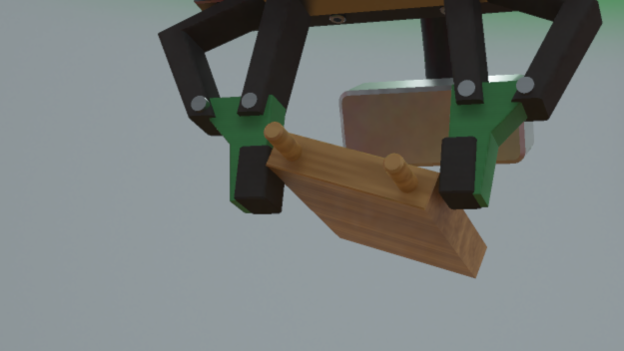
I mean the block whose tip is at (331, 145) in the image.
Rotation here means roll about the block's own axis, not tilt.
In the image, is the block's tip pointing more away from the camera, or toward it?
toward

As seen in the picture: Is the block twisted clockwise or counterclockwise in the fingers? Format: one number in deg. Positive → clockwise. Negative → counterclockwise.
17
